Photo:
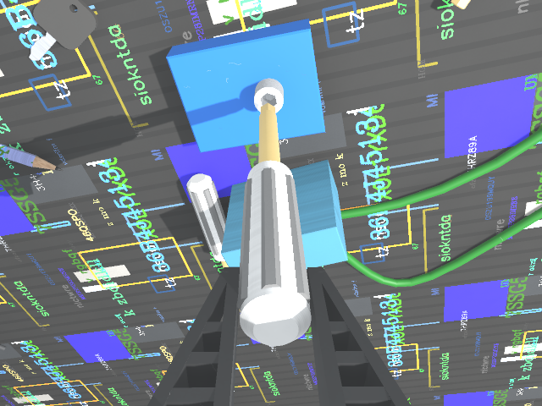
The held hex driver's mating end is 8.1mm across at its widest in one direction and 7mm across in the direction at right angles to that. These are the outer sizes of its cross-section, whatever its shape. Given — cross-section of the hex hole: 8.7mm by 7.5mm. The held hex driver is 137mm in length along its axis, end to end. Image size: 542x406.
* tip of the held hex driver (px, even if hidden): (267, 110)
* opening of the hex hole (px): (268, 101)
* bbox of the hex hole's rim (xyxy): [260, 93, 276, 108]
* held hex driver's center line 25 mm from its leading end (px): (268, 130)
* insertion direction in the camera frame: [0.03, -0.62, 0.78]
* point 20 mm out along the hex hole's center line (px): (267, 120)
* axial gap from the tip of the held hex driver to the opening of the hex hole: 11 mm
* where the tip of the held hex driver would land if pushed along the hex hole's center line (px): (268, 100)
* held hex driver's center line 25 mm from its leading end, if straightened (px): (265, 136)
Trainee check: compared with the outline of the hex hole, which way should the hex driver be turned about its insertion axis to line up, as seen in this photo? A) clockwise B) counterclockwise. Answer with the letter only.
B
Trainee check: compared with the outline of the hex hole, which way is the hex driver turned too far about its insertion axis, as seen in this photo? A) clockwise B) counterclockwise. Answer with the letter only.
A
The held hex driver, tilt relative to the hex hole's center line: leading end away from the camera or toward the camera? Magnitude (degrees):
7 degrees away
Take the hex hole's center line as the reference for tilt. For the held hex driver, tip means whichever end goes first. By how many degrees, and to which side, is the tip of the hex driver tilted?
2° to the left
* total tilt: 7 degrees
